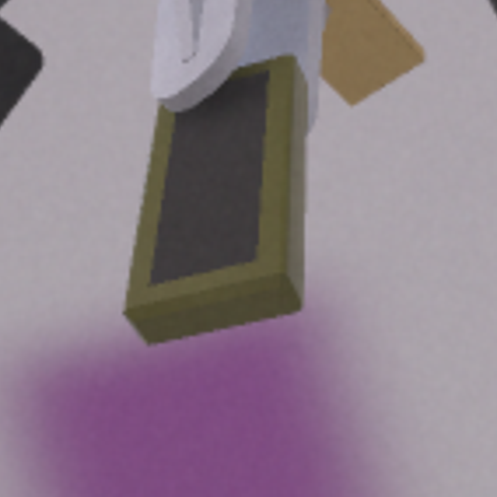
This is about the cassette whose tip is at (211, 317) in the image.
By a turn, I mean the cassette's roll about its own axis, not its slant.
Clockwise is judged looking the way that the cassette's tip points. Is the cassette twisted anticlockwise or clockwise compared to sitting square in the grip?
Anticlockwise
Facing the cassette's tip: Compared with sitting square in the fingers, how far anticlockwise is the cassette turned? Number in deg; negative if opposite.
-20
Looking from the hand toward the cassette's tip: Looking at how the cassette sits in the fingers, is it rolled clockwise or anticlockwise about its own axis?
Anticlockwise
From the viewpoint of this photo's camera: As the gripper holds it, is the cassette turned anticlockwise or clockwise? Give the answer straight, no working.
Clockwise
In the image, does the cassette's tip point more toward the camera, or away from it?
Toward
